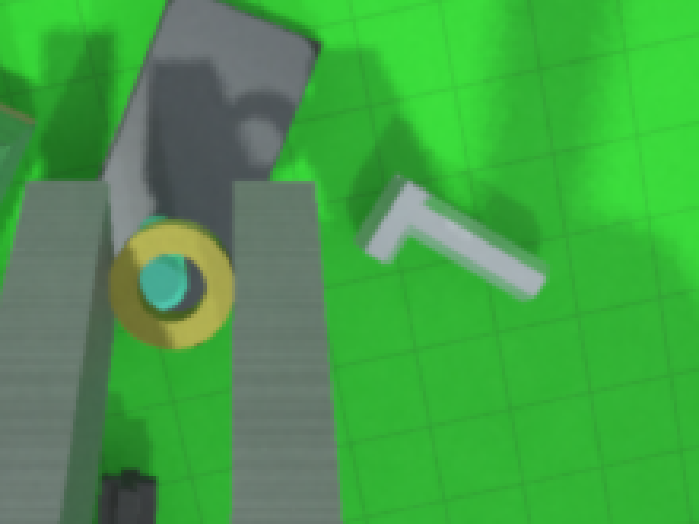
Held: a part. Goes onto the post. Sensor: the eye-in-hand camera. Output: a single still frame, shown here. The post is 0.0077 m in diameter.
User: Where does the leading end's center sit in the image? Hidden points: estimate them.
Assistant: (174, 278)
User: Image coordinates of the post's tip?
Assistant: (159, 282)
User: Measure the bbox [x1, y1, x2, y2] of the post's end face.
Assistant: [138, 262, 179, 302]
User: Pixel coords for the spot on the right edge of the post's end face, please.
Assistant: (179, 282)
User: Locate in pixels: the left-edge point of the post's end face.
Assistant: (138, 283)
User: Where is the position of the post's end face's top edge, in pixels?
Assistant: (158, 262)
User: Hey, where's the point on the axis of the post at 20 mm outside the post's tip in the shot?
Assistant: (159, 308)
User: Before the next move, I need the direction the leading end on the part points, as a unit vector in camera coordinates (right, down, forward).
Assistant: [0.00, -0.18, 0.98]
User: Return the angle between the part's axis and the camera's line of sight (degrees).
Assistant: 11
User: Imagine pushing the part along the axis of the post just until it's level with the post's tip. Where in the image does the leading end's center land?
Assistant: (172, 265)
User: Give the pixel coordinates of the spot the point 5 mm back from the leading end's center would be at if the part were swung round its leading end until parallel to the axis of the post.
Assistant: (174, 284)
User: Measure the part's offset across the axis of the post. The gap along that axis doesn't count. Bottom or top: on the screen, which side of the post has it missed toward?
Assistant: top
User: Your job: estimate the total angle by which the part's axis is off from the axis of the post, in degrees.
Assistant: 4
